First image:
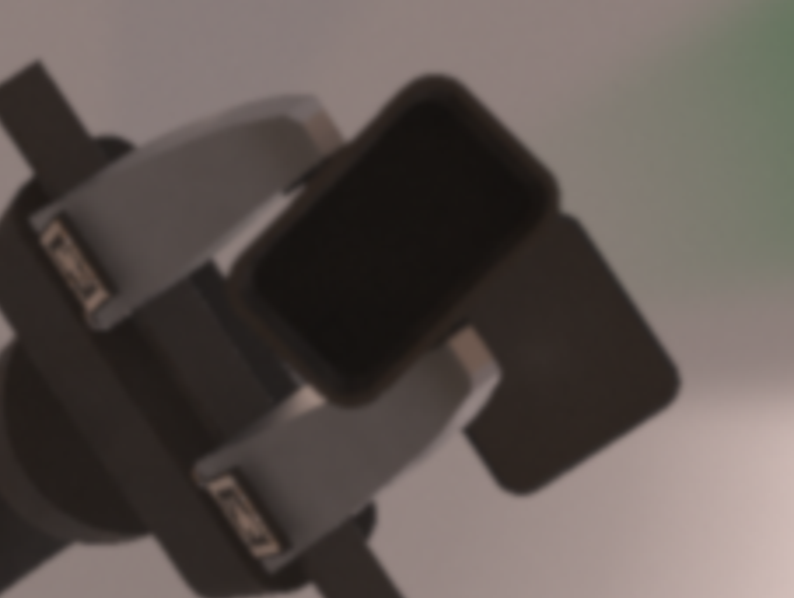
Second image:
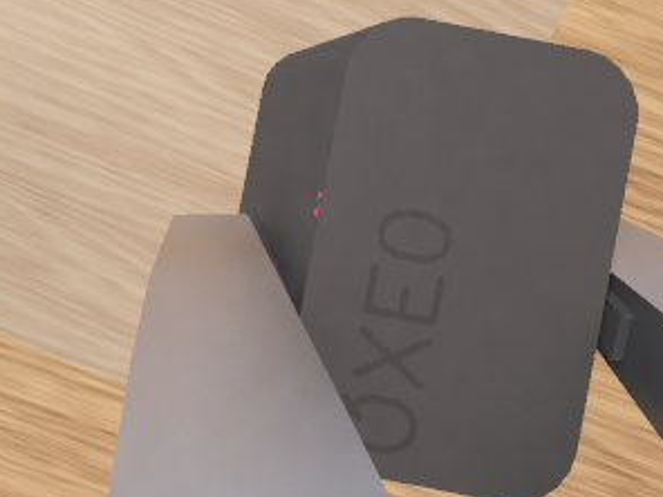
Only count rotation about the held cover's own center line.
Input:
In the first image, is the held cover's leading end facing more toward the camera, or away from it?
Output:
toward
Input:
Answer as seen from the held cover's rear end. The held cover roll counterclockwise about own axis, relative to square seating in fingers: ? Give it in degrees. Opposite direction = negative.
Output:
-11
